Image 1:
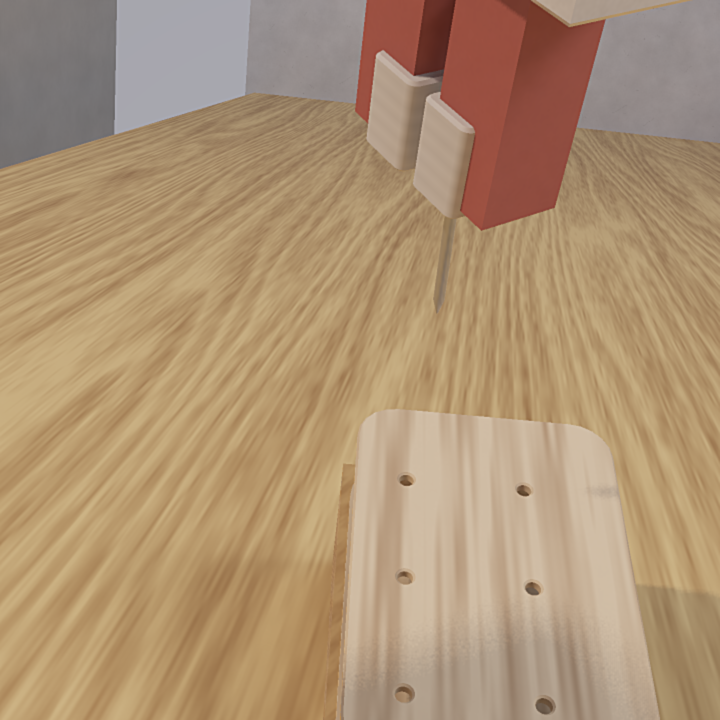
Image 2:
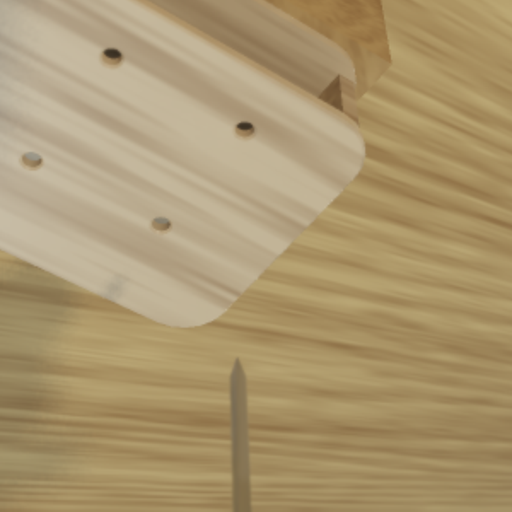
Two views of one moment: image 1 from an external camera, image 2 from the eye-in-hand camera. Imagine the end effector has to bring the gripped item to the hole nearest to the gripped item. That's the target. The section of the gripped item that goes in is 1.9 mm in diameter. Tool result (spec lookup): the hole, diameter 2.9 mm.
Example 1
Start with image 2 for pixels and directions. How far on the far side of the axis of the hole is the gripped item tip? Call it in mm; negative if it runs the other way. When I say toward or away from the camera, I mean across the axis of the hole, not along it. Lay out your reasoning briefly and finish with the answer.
Image 2: tip at (237, 358), hole at (244, 131)
Image 1: tip at (436, 313), hole at (406, 479)
Let g be the gap along the axis, d the offset away from image 2's camera, and s the offset to the right in image 2
s ≈ -0.5 mm
In image 2 it looks 25.9 mm out along the axis: 0.62 g + 0.78 d = 25.9
In image 1 it looks 0.3 mm across the axis (right is positive): 0.76 d - 0.65 s = 0.3
Solving: g = 41.8 mm, d = 0.0 mm
Final answer: 0.0
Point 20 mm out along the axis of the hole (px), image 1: (419, 404)
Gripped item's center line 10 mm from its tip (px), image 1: (444, 263)
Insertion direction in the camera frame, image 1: [-0.08, 0.74, 0.67]
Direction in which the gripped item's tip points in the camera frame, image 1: [-0.07, 0.76, 0.65]
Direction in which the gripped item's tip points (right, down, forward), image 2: [-0.07, -0.53, 0.85]
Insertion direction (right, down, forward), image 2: [-0.04, -0.53, 0.85]
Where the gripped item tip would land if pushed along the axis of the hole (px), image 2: (241, 130)
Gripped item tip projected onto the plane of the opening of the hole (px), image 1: (407, 481)
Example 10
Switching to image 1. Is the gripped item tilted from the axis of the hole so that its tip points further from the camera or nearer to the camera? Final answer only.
Nearer
